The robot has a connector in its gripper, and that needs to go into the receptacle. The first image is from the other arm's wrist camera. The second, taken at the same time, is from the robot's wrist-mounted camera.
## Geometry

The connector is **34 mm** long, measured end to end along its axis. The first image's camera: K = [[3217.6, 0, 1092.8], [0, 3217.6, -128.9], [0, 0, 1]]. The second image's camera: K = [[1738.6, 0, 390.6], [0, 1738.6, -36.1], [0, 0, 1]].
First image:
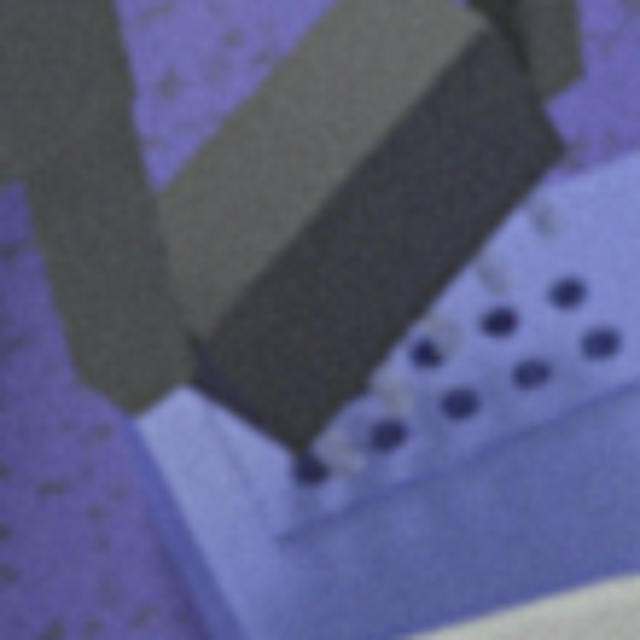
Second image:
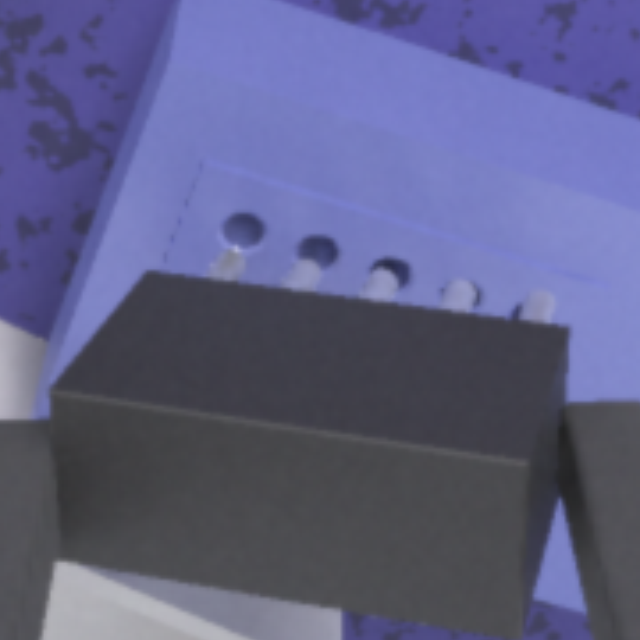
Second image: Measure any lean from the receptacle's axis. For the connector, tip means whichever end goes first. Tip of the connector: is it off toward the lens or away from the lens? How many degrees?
Away from the lens, 7.8°

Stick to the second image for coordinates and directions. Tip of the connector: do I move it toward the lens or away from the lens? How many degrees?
Toward the lens, 7.8°

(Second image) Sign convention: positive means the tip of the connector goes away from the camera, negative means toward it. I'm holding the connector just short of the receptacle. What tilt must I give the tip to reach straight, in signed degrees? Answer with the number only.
-7.8

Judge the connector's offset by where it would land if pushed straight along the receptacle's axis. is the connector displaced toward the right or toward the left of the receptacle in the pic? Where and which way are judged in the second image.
toward the right

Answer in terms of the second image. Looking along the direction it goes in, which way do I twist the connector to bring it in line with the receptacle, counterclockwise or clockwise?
Twist it 21.0° clockwise.

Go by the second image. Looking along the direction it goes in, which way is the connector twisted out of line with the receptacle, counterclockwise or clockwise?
It's twisted 21.0° counterclockwise out of line.

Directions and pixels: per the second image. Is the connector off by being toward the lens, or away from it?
Toward the lens, 2.6 mm.

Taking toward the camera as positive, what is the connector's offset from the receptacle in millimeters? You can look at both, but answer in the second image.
2.6 mm

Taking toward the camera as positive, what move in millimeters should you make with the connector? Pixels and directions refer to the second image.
-2.6 mm

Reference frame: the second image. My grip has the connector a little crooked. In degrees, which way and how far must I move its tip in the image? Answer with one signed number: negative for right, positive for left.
15.4°

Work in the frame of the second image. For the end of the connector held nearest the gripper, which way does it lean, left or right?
left

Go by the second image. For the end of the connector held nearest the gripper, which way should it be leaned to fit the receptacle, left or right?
right
